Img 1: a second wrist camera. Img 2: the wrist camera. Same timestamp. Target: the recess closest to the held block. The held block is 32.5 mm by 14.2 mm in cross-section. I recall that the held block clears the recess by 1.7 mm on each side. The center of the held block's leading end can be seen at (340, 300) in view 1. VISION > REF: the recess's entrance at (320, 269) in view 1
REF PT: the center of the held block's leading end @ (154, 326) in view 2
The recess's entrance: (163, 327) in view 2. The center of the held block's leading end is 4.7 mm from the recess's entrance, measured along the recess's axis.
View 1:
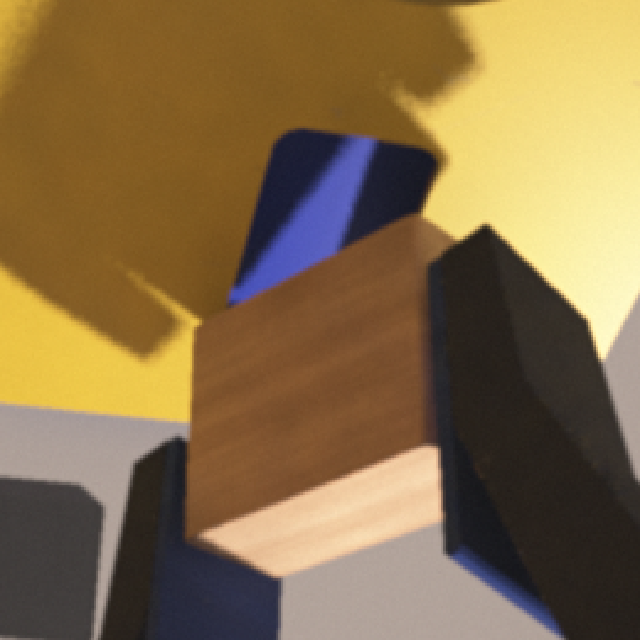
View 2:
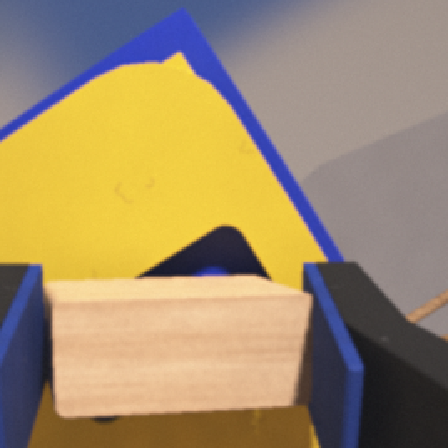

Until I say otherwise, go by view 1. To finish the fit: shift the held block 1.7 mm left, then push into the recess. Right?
Not yet. Tilt the held block's back end 5.6 deg right and 14.4 deg to the near side, pivoting on its leading end. Turn it 32.8 deg counterclockwise, as seen from its back end. Then make that move, and slide it straight in.
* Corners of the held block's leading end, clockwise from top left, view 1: (188, 329), (416, 210), (502, 270), (277, 375)
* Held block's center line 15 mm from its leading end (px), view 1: (342, 424)
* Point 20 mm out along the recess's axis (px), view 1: (336, 402)
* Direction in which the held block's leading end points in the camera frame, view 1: [-0.02, -0.90, 0.44]
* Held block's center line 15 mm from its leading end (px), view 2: (172, 342)
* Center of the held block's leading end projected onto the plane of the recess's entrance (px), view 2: (156, 317)
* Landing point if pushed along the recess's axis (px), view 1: (336, 271)
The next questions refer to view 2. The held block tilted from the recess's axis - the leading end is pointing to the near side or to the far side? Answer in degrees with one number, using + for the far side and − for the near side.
+10.9
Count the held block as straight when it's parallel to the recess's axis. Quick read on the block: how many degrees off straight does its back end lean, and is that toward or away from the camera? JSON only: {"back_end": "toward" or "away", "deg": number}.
{"back_end": "toward", "deg": 10.9}
